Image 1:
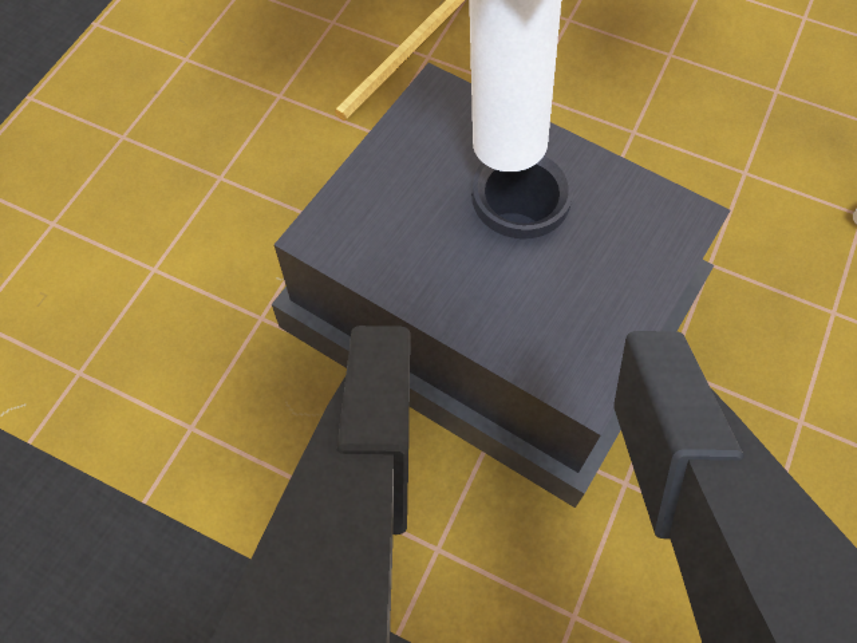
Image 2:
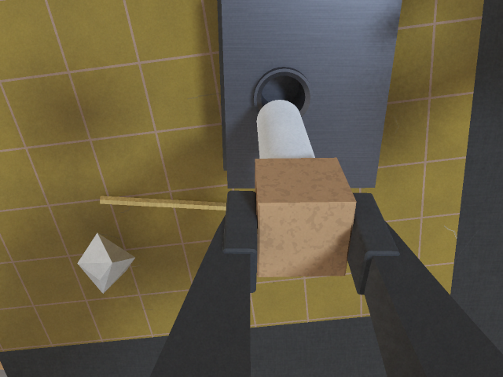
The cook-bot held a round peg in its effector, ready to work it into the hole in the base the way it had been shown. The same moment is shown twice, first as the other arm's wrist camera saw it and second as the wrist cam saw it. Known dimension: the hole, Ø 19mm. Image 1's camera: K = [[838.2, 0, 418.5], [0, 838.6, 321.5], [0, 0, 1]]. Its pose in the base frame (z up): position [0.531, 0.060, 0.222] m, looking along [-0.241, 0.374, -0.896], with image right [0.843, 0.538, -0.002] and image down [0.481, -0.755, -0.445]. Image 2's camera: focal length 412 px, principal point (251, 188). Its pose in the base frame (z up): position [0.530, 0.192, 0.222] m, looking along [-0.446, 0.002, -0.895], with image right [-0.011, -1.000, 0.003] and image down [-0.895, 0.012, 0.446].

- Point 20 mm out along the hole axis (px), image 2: (287, 112)
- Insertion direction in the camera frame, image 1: [0.00, 0.45, 0.90]
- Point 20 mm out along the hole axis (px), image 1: (532, 135)
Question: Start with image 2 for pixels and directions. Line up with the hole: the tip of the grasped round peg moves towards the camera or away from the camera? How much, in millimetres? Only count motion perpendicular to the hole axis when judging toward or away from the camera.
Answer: Towards, 5.5 mm
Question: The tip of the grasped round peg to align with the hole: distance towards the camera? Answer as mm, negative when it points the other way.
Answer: 5.5
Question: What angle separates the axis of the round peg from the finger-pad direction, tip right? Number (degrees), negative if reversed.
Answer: -1
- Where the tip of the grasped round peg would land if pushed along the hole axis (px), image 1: (506, 169)
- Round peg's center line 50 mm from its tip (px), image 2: (291, 182)
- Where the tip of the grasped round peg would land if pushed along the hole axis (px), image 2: (277, 113)
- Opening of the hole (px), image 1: (523, 187)
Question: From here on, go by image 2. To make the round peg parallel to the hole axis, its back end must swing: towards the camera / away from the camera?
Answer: Towards
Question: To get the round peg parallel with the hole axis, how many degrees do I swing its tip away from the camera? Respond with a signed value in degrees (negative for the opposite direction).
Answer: 4
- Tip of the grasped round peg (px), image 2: (278, 121)
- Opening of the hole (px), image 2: (283, 99)
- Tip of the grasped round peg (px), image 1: (510, 141)
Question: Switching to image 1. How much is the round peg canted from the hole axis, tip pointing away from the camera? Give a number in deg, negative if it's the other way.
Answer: -1
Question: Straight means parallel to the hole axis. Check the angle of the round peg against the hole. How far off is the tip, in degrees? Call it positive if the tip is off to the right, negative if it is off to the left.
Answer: +4°
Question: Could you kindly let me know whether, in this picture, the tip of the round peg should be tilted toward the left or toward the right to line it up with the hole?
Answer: The tip should be tilted toward the left.
